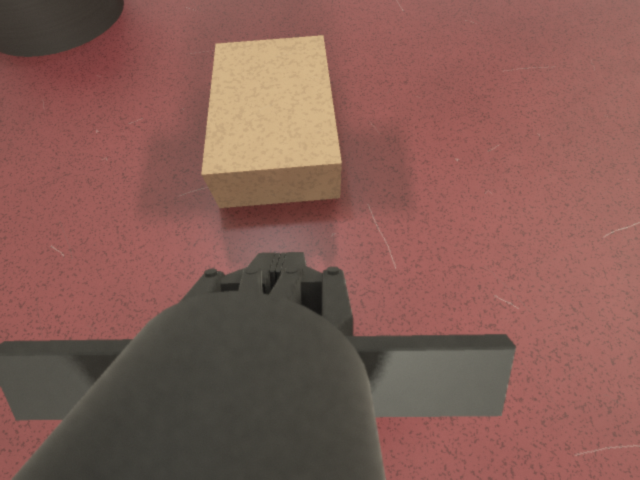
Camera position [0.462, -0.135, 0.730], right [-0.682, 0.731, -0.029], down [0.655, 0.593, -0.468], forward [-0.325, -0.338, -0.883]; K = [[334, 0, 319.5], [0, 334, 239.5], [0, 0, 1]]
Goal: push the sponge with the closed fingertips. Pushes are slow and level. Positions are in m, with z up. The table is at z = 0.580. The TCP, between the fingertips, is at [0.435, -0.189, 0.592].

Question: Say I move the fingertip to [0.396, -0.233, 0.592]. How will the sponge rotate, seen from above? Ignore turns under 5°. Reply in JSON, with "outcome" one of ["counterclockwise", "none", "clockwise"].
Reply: {"outcome": "none"}
